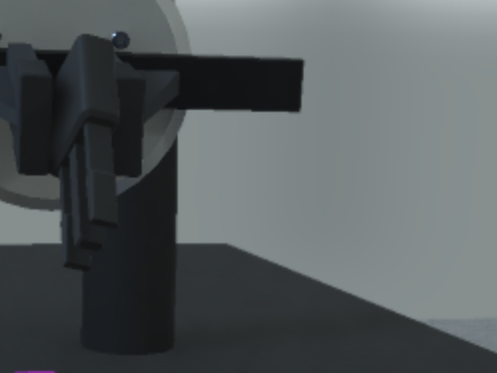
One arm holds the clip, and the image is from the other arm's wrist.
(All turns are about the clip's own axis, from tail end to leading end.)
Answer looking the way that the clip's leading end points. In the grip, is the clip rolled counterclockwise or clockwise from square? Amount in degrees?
17° counterclockwise
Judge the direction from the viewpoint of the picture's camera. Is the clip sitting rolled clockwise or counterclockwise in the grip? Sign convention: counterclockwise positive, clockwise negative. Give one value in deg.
-17
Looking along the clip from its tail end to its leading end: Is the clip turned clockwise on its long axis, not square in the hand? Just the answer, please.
no
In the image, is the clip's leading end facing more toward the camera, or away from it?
toward
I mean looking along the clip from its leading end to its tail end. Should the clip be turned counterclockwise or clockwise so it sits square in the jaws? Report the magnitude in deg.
17° counterclockwise
